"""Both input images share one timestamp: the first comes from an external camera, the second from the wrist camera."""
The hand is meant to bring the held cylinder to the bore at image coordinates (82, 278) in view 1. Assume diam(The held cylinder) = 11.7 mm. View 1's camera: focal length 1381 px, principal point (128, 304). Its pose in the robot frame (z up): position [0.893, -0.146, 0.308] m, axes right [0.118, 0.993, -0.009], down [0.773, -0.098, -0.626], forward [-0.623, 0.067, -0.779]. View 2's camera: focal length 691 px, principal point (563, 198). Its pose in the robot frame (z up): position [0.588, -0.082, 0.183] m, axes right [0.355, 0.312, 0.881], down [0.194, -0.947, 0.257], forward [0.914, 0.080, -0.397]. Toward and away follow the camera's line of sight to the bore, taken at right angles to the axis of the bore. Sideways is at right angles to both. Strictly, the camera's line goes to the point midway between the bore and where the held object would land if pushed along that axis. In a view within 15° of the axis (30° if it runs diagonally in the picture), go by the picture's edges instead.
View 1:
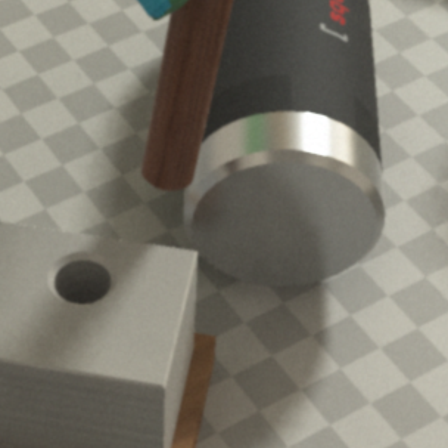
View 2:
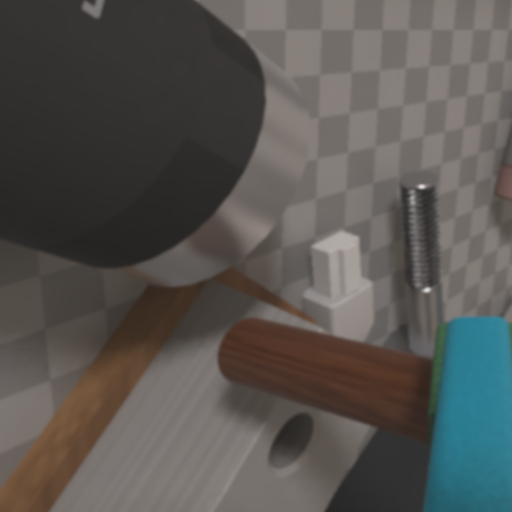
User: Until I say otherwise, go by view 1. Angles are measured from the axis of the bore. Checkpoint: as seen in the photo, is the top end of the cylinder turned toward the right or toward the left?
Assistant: right

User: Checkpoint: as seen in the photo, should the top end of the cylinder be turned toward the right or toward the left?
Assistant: left

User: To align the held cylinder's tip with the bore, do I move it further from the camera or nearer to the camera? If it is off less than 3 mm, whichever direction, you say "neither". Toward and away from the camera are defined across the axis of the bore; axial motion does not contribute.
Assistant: nearer

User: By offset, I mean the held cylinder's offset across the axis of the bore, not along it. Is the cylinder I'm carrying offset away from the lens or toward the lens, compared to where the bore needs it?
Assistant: It's offset away from the lens.

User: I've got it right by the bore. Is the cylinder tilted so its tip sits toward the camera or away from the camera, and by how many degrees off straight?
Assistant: Tip toward the camera, 8°

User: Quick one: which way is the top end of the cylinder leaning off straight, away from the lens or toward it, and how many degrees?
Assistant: Away from the lens, 8°

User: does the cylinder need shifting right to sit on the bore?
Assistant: no

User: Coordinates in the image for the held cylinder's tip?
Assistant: (166, 179)

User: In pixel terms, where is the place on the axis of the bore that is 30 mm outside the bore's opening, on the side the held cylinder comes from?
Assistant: (76, 176)

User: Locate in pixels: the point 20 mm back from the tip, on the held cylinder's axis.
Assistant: (181, 103)

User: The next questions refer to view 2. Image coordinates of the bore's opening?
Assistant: (296, 442)

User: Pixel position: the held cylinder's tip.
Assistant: (241, 348)

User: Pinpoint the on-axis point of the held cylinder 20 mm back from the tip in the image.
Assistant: (321, 370)

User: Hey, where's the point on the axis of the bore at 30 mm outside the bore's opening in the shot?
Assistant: (410, 505)

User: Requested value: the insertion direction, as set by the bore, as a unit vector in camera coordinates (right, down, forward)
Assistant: [-0.88, -0.26, 0.40]

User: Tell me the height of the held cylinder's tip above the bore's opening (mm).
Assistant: 1.0

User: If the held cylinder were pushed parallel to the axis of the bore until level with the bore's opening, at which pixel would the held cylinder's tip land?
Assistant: (237, 346)

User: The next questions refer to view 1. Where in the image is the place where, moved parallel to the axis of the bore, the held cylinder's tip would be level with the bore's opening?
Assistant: (166, 182)

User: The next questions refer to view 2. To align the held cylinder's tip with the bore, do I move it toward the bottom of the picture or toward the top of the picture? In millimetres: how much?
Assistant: 10.1 mm down
